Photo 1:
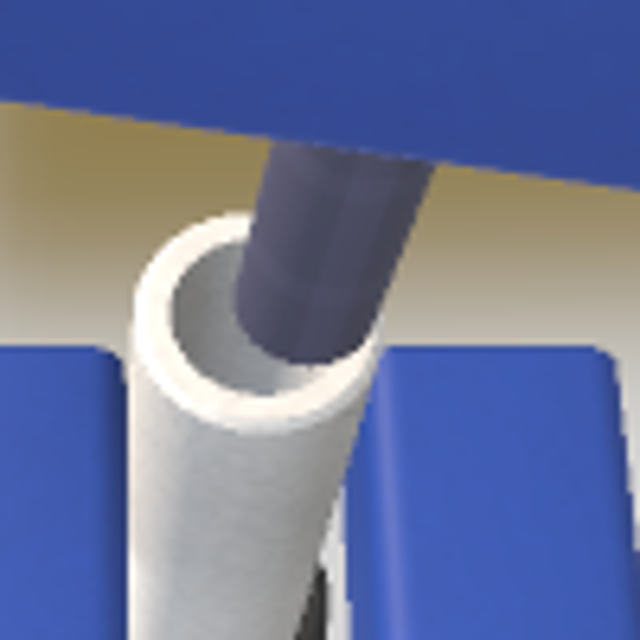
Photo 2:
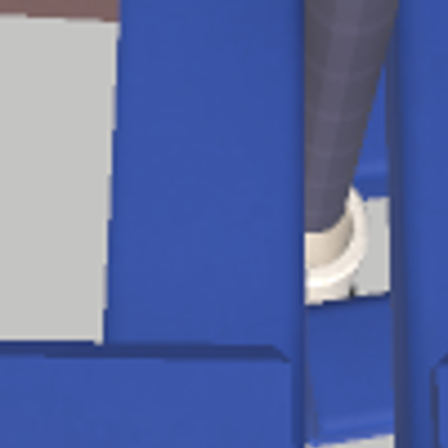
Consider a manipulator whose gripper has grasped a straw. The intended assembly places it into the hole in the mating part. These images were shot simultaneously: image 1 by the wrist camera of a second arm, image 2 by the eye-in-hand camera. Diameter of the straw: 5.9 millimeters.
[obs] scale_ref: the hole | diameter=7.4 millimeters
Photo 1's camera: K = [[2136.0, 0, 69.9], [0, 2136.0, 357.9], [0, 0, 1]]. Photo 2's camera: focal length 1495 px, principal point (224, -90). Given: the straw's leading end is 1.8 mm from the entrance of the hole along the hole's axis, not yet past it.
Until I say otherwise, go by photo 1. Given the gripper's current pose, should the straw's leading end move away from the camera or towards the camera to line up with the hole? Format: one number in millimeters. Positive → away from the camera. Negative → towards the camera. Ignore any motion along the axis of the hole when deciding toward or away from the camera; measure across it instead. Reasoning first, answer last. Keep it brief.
Photo 1: tip at (305, 302), hole at (259, 315)
Photo 2: tip at (312, 200), hole at (311, 225)
Let g be the gap along the axis, d the offset away from photo 1's camera, and s the offset to the right in photo 1
s ≈ 1.7 mm
In photo 1 it looks 0.9 mm out along the axis: 0.49 g + 0.87 d - 0.02 s = 0.9
In photo 2 it looks -0.3 mm across the axis (right is positive): -0.98 d - 0.19 s = -0.3
Solving: g = 1.9 mm, d = 0.0 mm
Answer: 0.0
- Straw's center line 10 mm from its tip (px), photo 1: (347, 169)
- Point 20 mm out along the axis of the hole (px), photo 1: (314, 21)
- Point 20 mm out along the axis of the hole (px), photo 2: (326, 160)
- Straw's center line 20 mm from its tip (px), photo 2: (328, 119)
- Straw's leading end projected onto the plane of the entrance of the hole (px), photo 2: (311, 205)
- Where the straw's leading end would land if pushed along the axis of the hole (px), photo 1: (300, 323)
